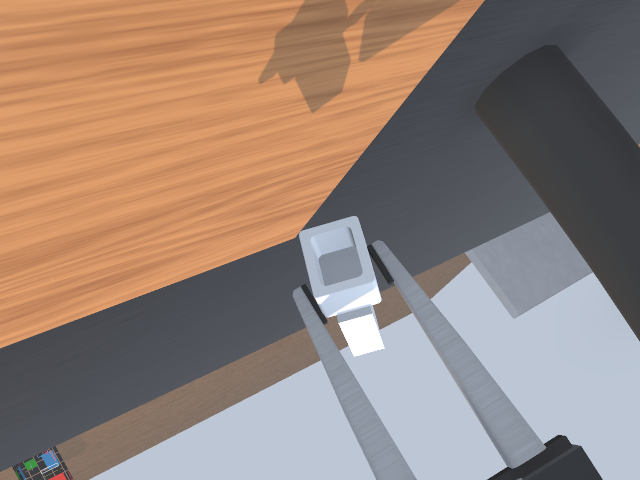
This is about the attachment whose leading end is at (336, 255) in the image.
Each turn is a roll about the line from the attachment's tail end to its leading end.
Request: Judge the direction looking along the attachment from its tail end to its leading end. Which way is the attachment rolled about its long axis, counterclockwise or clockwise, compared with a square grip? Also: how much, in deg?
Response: 17° counterclockwise

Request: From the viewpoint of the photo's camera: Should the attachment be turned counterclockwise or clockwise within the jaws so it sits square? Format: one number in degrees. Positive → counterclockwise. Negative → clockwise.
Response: 17

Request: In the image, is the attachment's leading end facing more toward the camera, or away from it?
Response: Toward

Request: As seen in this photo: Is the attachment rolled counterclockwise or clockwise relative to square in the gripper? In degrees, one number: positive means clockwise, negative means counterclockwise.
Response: 17

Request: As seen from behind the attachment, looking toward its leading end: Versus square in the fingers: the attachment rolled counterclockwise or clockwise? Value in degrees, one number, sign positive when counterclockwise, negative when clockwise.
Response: 17
